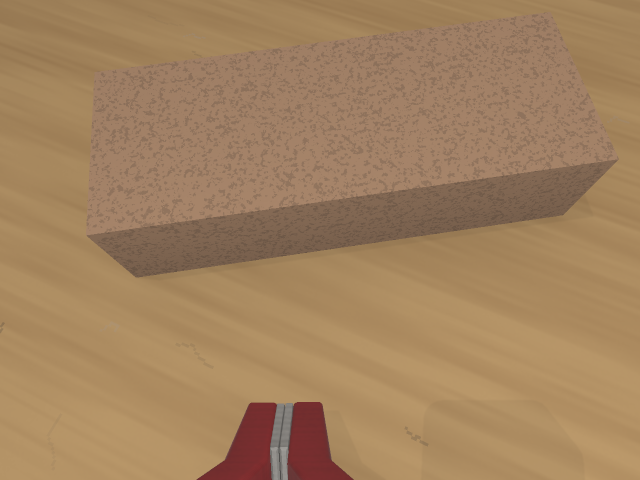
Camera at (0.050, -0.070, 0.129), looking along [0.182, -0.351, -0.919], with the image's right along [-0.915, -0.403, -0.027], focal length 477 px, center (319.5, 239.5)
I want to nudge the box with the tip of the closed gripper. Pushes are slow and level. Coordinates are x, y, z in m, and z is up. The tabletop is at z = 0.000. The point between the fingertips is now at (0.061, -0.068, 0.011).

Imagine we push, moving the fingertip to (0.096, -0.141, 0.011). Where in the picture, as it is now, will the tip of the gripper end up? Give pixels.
(283, 135)

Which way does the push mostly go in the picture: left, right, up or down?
up

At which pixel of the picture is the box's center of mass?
(339, 147)

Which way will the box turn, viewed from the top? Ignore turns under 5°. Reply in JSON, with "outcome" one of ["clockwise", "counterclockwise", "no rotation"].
{"outcome": "clockwise"}
